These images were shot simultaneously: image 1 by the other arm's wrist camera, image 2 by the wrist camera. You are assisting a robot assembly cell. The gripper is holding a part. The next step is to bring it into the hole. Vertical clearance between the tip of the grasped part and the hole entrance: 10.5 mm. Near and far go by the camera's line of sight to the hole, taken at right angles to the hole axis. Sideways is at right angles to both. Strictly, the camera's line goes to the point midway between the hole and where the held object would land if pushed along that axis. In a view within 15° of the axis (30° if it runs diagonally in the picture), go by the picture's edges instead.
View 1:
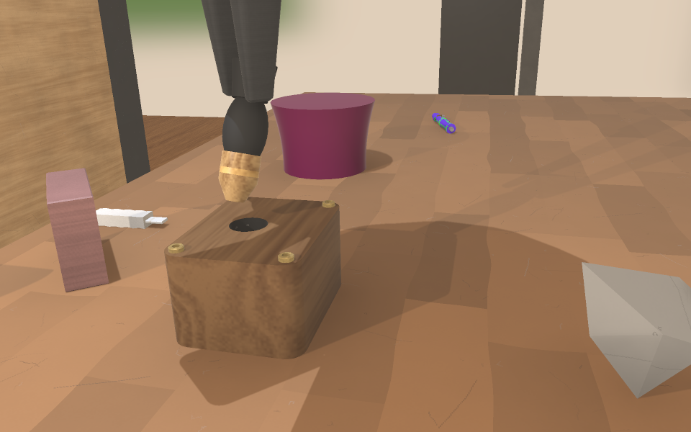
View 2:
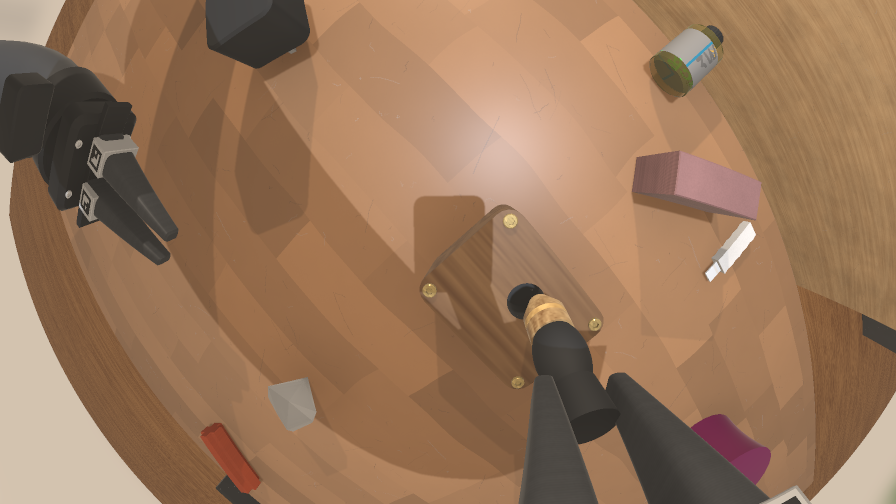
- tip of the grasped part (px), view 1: (235, 201)
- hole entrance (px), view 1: (248, 224)
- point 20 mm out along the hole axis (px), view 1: (244, 179)
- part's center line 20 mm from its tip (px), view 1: (241, 154)
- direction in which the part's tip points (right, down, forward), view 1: [-0.16, 0.99, 0.06]
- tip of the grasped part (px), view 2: (538, 302)
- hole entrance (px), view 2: (526, 301)
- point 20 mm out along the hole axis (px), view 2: (532, 319)
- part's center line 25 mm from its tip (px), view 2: (557, 346)
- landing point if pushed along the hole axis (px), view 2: (534, 293)
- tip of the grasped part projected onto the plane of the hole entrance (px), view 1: (237, 224)
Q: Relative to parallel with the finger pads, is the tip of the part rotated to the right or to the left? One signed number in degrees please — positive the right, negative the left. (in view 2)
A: -8
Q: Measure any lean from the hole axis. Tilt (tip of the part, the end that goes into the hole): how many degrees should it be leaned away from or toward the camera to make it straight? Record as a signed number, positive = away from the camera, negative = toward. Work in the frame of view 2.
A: 20°
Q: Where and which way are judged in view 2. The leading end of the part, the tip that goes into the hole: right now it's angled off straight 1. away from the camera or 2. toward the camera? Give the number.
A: 2
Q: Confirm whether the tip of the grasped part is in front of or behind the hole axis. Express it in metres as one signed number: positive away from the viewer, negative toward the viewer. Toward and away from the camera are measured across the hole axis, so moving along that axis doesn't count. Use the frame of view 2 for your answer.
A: -0.0018
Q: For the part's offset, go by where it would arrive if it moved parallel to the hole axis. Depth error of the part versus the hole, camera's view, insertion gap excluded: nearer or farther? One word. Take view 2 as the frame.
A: nearer
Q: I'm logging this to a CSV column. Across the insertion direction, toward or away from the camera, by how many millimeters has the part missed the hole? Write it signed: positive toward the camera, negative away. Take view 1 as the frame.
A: -1.7
